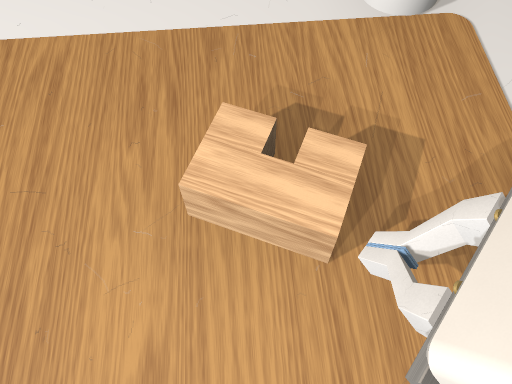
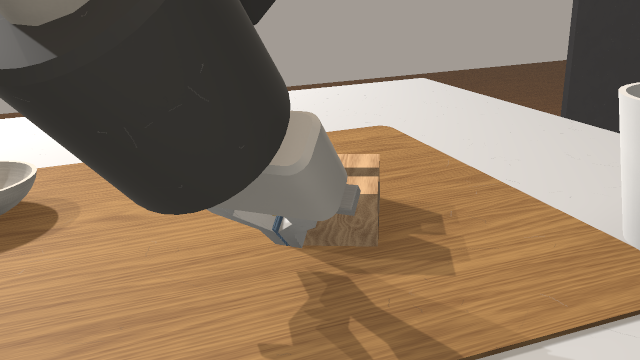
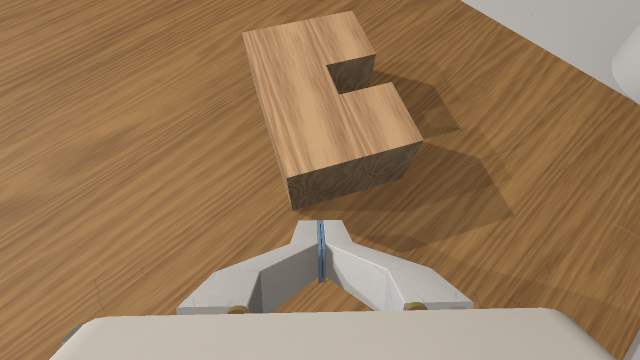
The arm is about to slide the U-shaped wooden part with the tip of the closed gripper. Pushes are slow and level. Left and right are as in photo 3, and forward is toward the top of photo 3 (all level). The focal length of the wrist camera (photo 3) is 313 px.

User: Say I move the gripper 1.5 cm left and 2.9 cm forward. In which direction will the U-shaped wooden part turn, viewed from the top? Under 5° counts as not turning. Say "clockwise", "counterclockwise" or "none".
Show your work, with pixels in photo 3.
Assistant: The push goes from (320, 235) to (284, 166).
In photo 3, it goes mostly up.
The center of mass is at (320, 107).
The push's line passes left of the center of mass.
Pushing up, left of the center of mass, turns it clockwise.
Answer: clockwise
